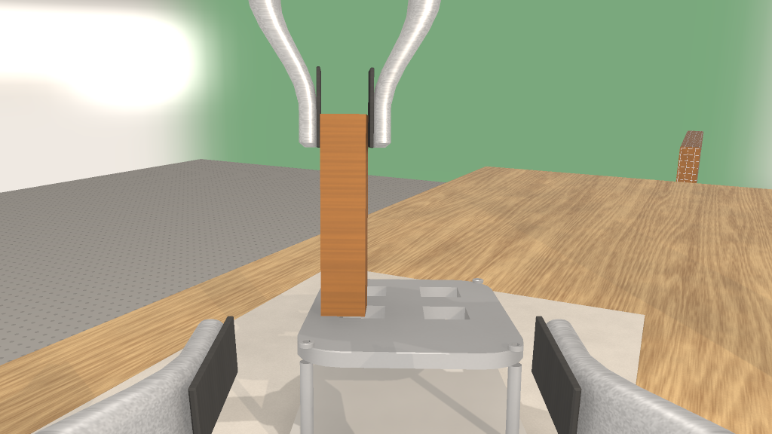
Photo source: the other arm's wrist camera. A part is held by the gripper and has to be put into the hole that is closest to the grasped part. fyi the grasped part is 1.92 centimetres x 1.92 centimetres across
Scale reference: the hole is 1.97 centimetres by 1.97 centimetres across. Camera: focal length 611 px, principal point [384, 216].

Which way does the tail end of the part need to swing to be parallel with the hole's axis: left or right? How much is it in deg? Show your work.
Tip at [344, 310]
50 mm back along its center line: [344, 199]
If it were straight, that would be at [344, 199]
The difference has a component of 0.0 px left
At about 2.28 px/mm, that's 0.0 / 2.28 = 0.0 mm
Its tail end leans asin(0.0 / 50) = 0° that way
=> 0°
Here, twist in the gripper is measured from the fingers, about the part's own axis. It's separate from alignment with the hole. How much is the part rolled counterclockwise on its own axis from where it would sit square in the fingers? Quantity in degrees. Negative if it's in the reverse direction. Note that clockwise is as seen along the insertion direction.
-6
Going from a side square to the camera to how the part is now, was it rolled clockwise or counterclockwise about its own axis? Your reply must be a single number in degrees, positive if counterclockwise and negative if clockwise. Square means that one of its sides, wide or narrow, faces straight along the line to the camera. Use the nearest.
-5
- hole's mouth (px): [363, 311]
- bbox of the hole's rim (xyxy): [339, 305, 385, 318]
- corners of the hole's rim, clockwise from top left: [343, 305], [385, 305], [384, 318], [339, 317]
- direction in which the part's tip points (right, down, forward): [-0.01, 0.99, 0.13]
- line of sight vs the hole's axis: 74°
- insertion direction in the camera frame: [-0.01, 0.99, 0.13]
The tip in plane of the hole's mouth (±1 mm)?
yes
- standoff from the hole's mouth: 0.1 mm
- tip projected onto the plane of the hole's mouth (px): [344, 310]
